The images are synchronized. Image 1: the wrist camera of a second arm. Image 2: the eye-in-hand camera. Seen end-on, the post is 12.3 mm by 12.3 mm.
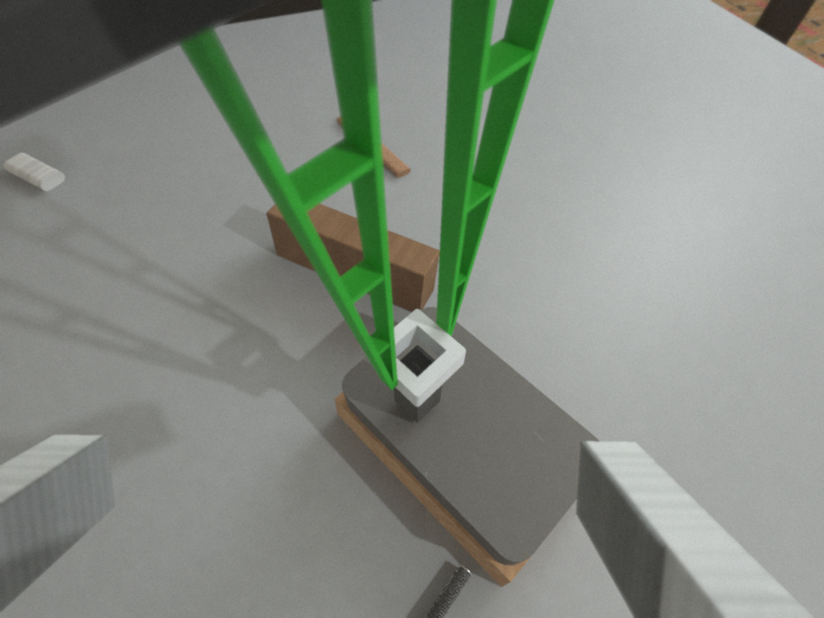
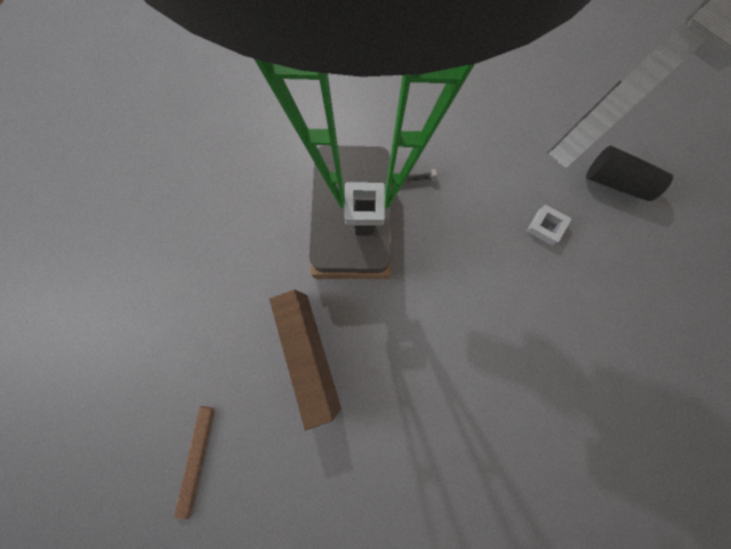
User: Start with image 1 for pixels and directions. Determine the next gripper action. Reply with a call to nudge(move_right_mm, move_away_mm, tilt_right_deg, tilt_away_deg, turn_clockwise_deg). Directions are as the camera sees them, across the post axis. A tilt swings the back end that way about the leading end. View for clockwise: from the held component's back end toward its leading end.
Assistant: nudge(0.2, -0.1, 0, 0, 0)
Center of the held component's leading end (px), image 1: (417, 362)
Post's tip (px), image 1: (417, 365)
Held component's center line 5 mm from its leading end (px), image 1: (417, 356)
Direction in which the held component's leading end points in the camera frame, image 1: [0.00, 0.52, 0.85]
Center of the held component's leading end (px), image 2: (364, 207)
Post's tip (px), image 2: (364, 208)
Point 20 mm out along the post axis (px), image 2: (364, 192)
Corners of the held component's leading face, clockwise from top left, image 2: (346, 189), (383, 190), (383, 225), (345, 225)
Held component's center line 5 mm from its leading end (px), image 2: (364, 203)
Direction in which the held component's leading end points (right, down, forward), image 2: [-0.02, 0.21, 0.98]
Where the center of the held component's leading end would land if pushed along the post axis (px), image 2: (364, 208)
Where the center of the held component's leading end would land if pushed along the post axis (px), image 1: (417, 364)
